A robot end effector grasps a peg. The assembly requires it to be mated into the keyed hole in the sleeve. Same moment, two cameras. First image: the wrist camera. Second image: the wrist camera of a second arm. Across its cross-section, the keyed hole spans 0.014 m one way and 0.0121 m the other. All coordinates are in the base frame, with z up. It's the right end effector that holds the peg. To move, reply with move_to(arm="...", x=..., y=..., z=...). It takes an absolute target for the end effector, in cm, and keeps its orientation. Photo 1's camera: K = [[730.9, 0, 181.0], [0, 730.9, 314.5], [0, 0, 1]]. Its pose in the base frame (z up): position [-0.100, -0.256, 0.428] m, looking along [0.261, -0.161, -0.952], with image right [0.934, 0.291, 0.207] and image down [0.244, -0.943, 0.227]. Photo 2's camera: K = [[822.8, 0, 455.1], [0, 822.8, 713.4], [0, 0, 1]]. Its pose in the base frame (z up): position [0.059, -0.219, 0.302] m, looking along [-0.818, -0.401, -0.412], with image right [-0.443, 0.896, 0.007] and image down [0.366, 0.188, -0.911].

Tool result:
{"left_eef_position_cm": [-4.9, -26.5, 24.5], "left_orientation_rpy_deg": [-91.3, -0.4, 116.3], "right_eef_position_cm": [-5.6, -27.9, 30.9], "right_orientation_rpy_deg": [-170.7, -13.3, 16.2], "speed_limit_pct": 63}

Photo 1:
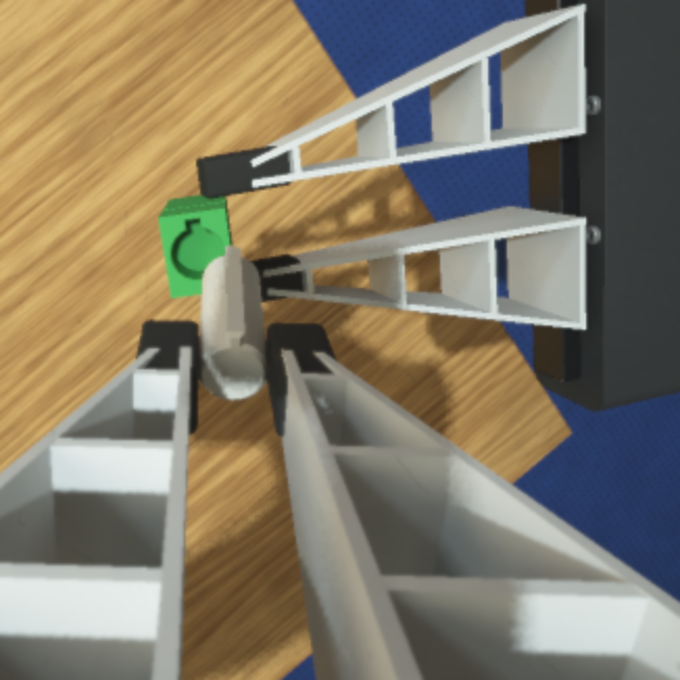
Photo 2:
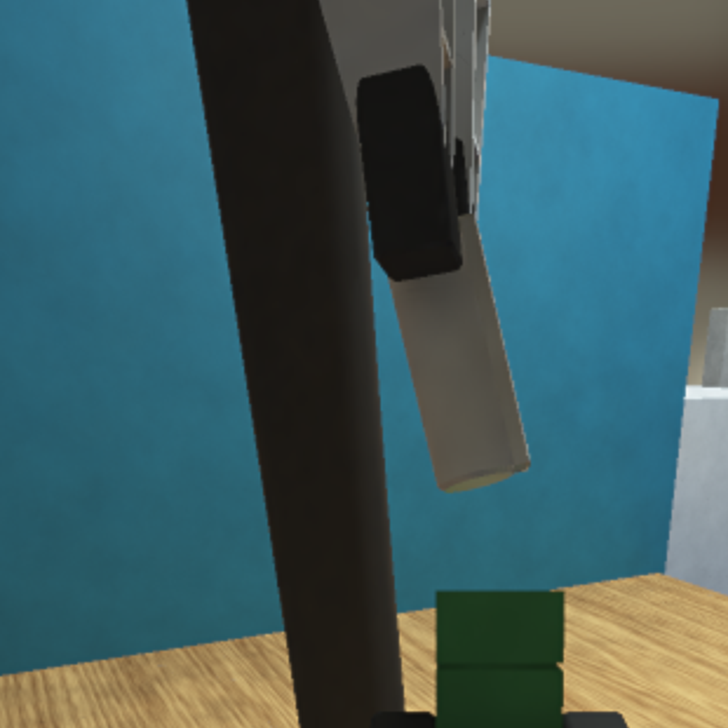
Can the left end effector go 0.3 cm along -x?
move_to(arm="left", x=-5.2, y=-26.5, z=24.5)
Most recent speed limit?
63%
